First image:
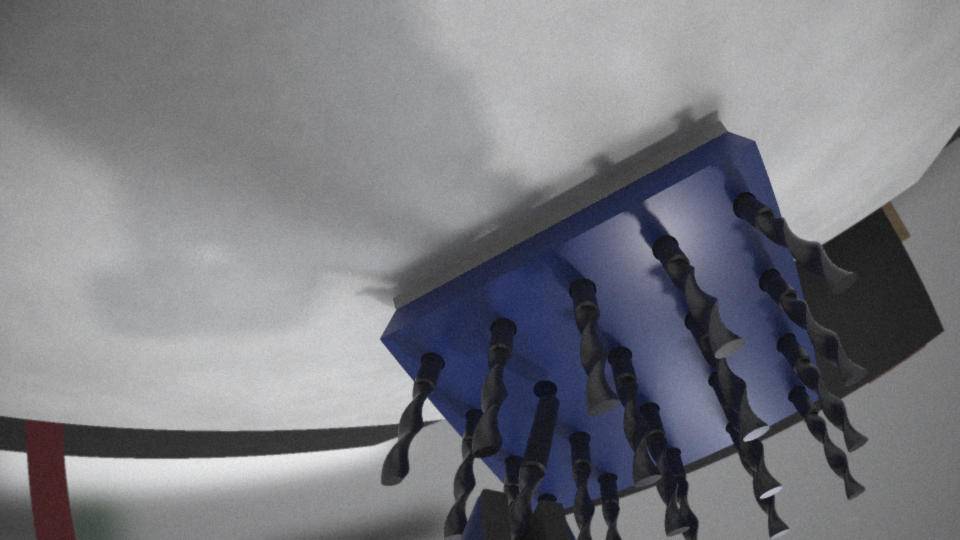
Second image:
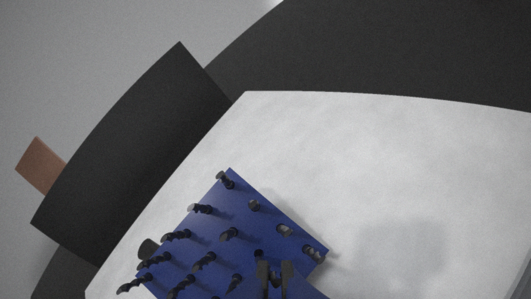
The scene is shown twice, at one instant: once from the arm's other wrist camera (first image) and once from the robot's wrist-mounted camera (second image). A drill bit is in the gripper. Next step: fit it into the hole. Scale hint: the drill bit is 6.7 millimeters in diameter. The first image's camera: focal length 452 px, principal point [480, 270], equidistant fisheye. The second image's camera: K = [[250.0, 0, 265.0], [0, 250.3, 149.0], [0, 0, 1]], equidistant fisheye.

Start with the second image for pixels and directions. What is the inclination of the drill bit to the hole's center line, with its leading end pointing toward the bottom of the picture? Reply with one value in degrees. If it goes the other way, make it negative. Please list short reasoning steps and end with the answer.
Leading end at [258, 259]
50 mm back along its center line: [271, 275]
If it were straight, that would be at [257, 275]
The difference has a component of 0.2 px toward the top of the picture
At about 1.69 px/mm, that's 0.2 / 1.69 = 0.1 mm
Its back end leans asin(0.1 / 50) = 0° that way
So: 0
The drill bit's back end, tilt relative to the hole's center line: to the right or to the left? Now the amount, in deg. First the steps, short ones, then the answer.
Leading end at [258, 259]
50 mm back along its center line: [271, 275]
If it were straight, that would be at [257, 275]
The difference has a component of 14.1 px to the right
At about 1.82 px/mm, that's 14.1 / 1.82 = 7.7 mm
Its back end leans asin(7.7 / 50) = 9° that way, so its leading end points to the left
So: Right, 9°
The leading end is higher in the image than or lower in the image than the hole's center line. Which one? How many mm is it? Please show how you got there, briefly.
Leading end at [258, 259], hole at [258, 253]
Gap along the axis ≈ 9.6 mm
Pushed straight in, it lands at [258, 257]
Its miss has a component of 3.8 px toward the bottom of the picture
Scale that way ≈ 1.23 px/mm
Offset = 3.8 / 1.23 = 3.1 mm
So: Lower, 3.1 mm
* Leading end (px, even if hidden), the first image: [549, 402]
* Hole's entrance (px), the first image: [545, 389]
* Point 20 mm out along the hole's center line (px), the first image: [545, 432]
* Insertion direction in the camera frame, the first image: [0.12, -0.41, 0.91]
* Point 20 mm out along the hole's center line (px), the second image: [258, 258]
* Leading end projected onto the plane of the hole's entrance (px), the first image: [549, 382]
